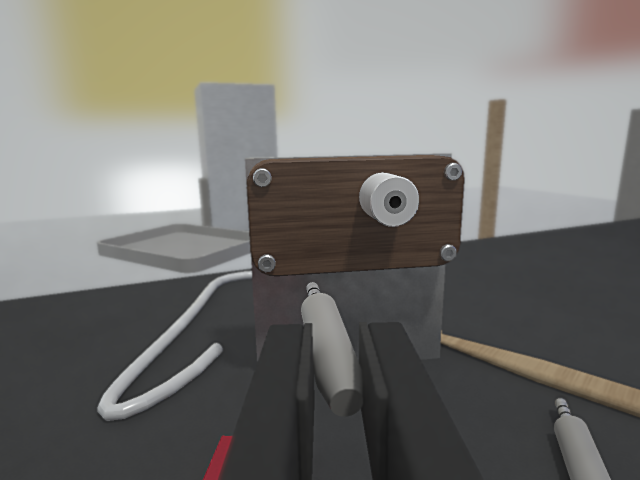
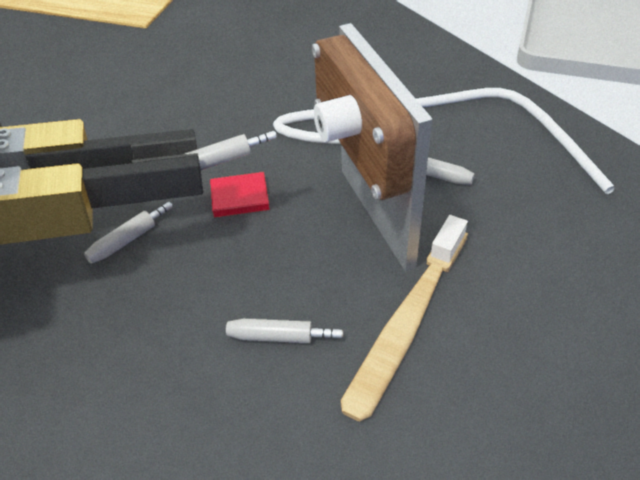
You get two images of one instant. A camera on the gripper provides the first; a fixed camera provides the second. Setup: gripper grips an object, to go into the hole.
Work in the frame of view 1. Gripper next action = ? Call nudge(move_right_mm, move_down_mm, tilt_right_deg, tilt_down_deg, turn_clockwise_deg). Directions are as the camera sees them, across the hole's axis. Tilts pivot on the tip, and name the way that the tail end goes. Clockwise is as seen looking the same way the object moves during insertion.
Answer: nudge(28.0, -22.7, 0, -4, 0)
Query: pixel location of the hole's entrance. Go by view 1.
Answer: [395, 202]
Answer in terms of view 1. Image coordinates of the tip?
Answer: [312, 287]
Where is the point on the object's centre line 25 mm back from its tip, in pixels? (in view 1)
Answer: [325, 330]
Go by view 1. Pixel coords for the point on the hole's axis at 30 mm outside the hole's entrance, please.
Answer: [433, 219]
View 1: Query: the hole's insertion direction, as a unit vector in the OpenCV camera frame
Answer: [-0.14, -0.24, 0.96]
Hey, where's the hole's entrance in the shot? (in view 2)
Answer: [320, 123]
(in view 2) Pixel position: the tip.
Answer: [275, 134]
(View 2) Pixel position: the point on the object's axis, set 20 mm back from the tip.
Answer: [234, 148]
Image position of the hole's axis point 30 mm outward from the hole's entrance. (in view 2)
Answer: [251, 142]
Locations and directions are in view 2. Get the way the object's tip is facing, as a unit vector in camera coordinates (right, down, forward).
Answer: [0.93, -0.34, 0.16]
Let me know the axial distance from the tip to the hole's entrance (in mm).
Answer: 11.9
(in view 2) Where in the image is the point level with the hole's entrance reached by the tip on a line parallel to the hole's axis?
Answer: [300, 128]
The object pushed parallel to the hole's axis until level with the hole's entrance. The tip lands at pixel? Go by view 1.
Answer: [307, 274]
